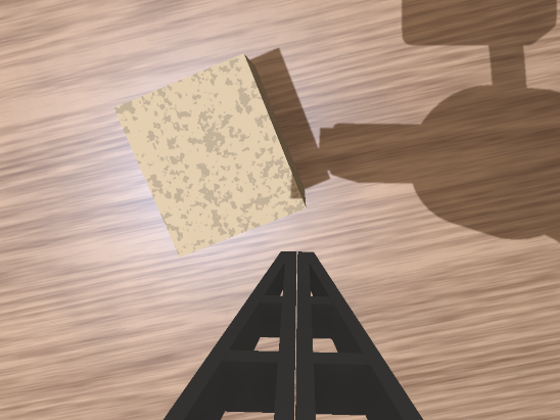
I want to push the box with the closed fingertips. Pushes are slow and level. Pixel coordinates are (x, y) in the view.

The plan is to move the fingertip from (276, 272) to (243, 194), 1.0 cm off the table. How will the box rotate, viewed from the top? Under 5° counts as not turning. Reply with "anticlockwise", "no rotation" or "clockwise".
no rotation
